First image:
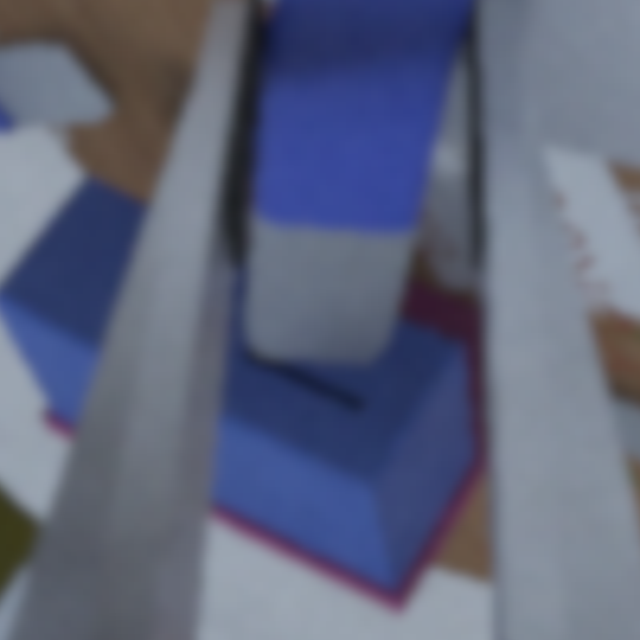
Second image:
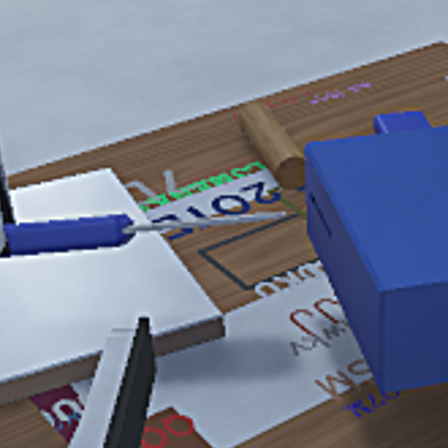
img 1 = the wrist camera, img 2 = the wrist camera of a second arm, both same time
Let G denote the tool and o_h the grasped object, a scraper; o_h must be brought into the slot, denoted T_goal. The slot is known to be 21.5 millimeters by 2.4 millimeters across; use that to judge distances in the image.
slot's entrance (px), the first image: (303, 378)
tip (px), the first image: (313, 358)
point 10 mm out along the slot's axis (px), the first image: (294, 347)
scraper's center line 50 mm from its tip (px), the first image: (342, 170)
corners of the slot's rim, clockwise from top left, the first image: (248, 344), (368, 401), (360, 413), (240, 356)
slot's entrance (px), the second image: (320, 214)
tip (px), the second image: (286, 214)
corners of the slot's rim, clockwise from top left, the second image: (311, 191), (330, 231), (331, 239), (311, 199)
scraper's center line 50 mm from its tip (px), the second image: (94, 232)
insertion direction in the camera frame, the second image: [0.96, -0.15, 0.24]
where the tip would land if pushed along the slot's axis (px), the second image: (318, 210)
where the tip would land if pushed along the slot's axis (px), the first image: (320, 385)
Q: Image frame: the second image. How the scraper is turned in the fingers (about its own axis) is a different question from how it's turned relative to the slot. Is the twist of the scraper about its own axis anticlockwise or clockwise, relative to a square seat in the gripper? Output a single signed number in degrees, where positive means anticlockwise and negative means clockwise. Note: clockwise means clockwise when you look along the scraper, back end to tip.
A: 0
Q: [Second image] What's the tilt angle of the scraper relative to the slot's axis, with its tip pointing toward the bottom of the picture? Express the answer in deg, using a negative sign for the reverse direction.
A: 2
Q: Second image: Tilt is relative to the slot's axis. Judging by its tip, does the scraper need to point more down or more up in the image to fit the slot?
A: up
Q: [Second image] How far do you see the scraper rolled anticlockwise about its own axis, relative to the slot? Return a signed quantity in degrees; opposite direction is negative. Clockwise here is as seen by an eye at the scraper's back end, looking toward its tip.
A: 28
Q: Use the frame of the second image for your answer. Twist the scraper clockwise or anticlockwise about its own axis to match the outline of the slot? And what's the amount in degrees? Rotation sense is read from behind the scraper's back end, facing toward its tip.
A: clockwise, 28°
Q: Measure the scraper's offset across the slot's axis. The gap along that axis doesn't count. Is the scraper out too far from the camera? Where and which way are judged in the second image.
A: Yes
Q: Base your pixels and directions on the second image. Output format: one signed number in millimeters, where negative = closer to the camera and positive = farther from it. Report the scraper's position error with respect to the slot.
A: 2.7
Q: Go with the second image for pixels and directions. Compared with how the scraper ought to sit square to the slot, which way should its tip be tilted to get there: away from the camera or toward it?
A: Away from the camera
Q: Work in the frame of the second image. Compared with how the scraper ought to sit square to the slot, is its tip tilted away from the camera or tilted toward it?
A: Toward it
